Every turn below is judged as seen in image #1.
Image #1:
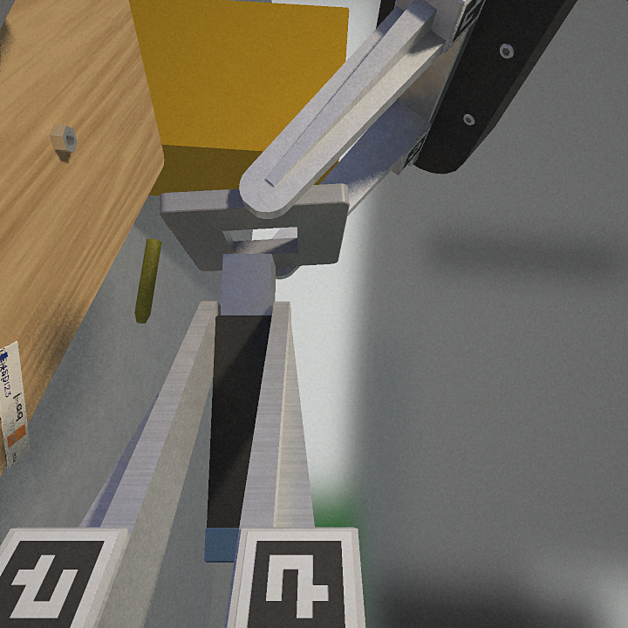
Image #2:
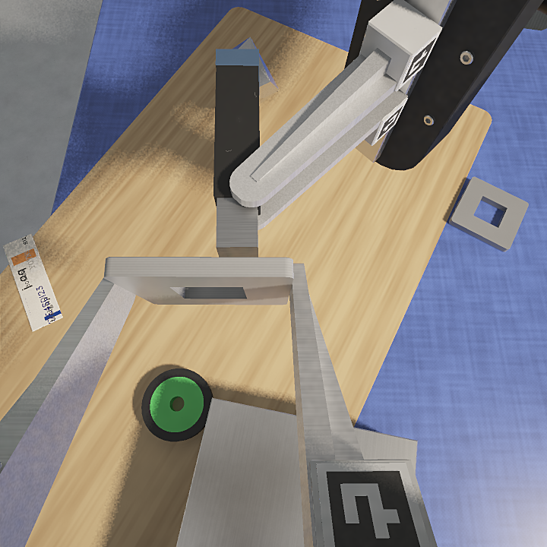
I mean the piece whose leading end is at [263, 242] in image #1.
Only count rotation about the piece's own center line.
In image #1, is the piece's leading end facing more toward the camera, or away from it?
Toward
